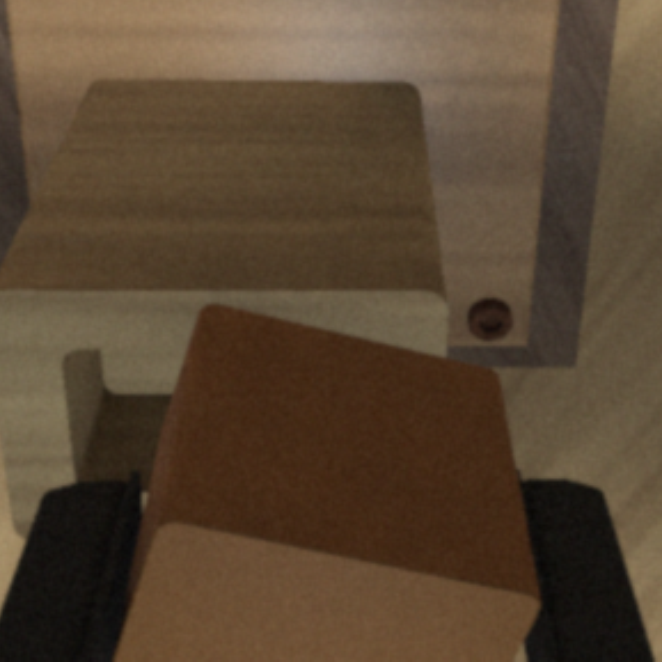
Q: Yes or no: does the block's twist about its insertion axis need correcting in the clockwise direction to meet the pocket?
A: No
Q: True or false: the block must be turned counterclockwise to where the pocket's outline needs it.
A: True
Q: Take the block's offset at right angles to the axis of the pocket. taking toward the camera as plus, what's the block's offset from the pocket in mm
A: +5 mm
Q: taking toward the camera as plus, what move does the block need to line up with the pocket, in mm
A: -5 mm
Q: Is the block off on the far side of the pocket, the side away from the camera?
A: No
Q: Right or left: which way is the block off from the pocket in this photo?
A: It's off to the right.
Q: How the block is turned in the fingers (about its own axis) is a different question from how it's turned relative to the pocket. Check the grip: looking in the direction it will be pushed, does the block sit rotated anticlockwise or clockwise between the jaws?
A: It sits rotated clockwise between the jaws.
